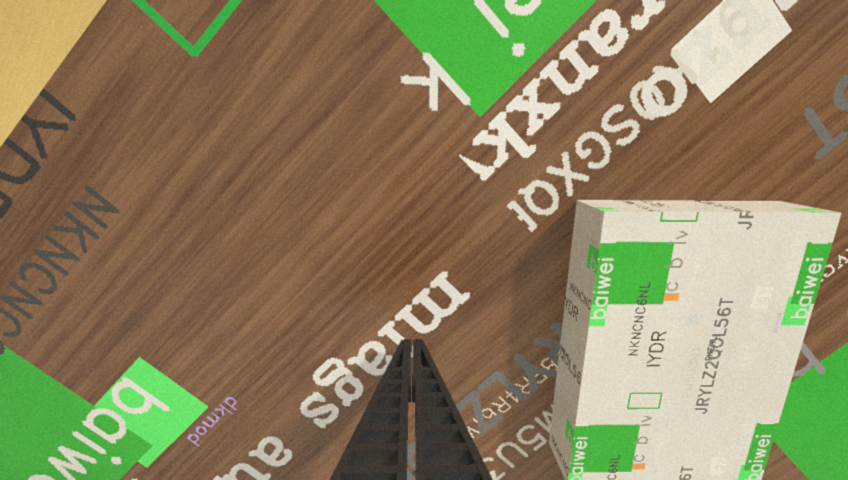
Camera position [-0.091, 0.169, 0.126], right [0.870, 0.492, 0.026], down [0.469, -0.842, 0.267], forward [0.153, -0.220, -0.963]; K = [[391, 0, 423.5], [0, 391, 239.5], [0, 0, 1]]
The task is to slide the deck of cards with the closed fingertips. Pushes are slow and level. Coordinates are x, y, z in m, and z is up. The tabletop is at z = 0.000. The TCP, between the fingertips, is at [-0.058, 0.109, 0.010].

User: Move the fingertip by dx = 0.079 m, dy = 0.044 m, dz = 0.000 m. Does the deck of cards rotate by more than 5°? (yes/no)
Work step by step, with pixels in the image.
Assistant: The push goes from [412, 346] to [679, 344].
In the image, it goes mostly right.
The center of mass is at [671, 346].
The push's line passes through the center of mass.
Pushing right, through the center of mass, slides it with almost no turn.
Answer: no

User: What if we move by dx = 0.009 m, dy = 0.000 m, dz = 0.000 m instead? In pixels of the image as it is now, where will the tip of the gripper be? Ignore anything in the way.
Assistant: [435, 358]

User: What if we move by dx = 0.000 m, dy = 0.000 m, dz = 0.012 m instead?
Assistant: [411, 368]
